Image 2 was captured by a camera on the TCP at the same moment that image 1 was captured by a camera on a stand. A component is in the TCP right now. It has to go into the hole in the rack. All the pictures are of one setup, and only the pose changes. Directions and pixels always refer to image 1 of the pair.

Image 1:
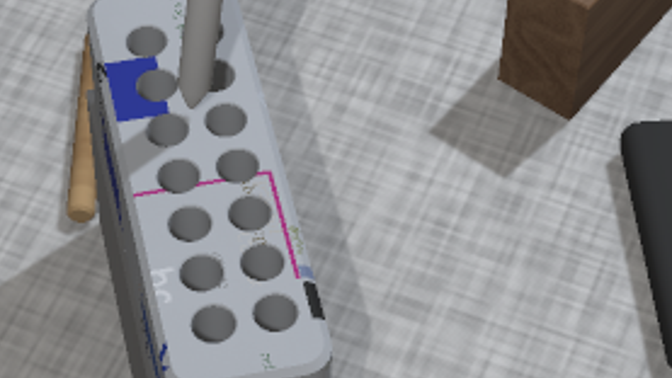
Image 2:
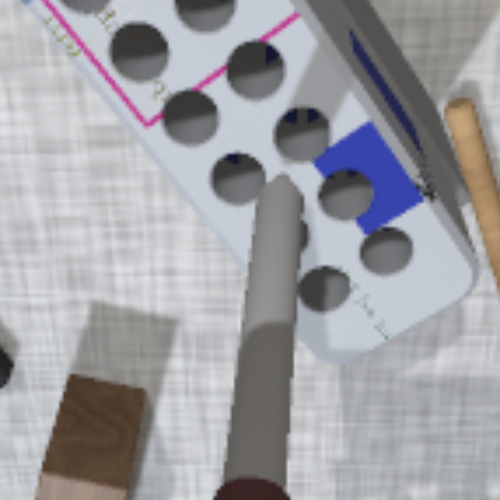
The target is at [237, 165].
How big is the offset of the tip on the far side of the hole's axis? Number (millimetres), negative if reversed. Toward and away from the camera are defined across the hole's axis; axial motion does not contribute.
16.2
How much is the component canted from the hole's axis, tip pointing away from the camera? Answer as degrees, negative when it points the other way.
-7.0
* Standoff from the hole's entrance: 3.1 mm

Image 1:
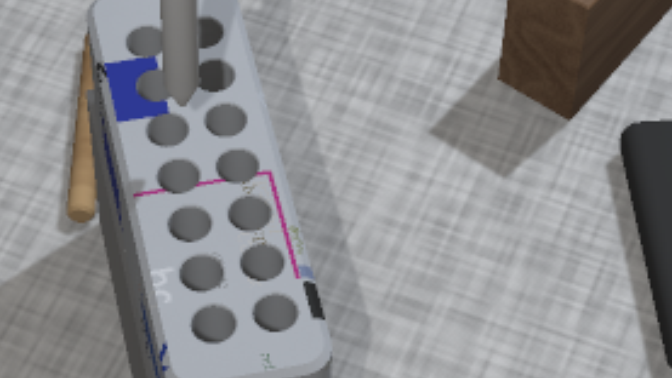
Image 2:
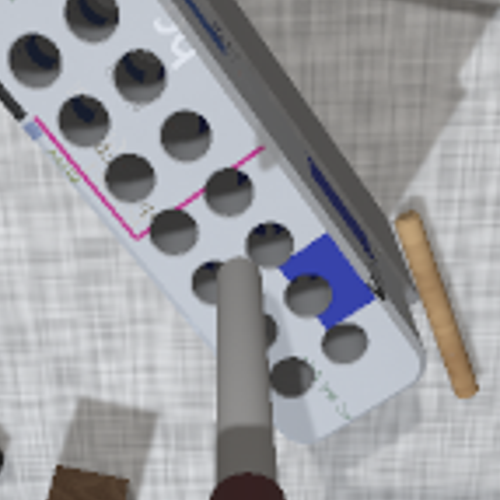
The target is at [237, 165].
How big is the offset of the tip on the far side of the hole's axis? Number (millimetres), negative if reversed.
5.2
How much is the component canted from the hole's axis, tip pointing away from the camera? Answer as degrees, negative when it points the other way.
-2.3
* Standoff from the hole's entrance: 17.9 mm

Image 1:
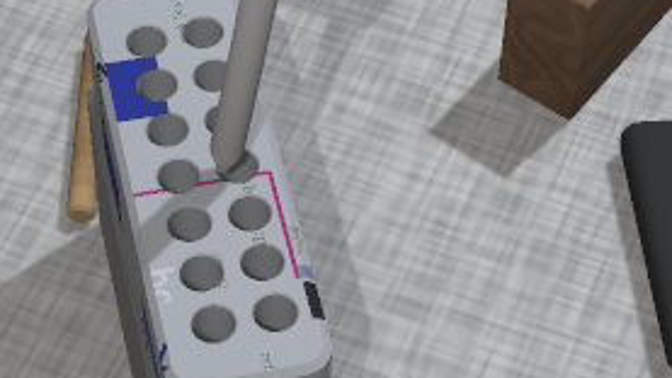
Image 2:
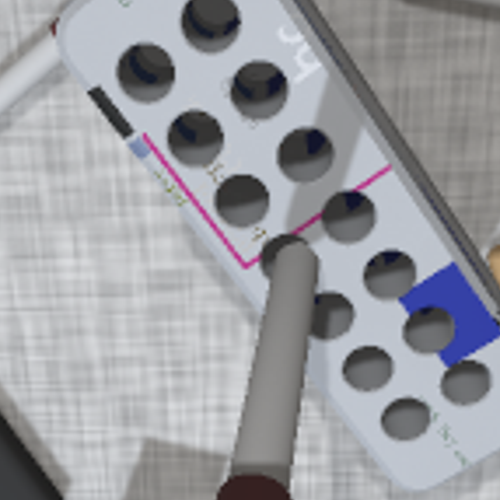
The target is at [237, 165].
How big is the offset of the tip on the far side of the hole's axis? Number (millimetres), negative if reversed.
-1.6
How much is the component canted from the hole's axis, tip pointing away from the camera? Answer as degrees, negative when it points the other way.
-3.5
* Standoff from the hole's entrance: 0.3 mm

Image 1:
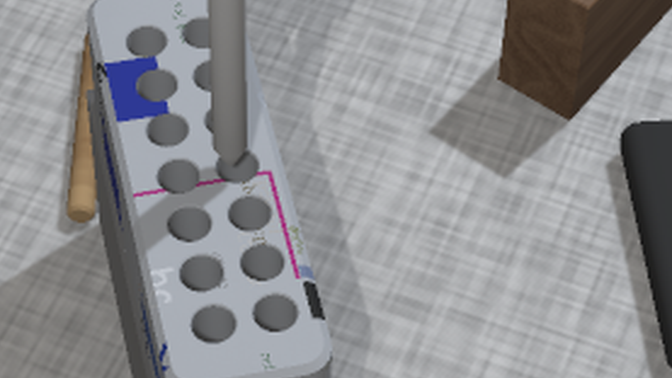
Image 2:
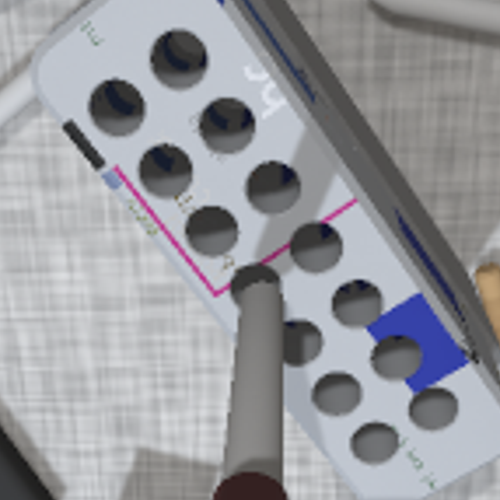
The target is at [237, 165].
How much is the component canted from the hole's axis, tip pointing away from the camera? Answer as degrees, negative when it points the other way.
0.0
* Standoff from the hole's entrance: 1.0 mm

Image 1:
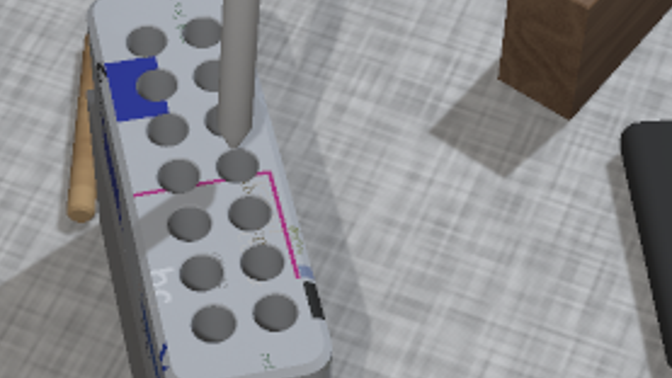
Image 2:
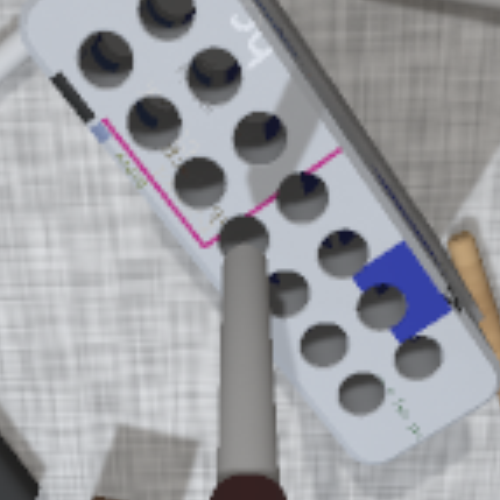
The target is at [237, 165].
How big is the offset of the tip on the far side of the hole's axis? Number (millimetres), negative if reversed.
-1.3
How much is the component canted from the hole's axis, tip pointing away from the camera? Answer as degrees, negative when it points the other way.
-6.2
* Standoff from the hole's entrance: 9.2 mm
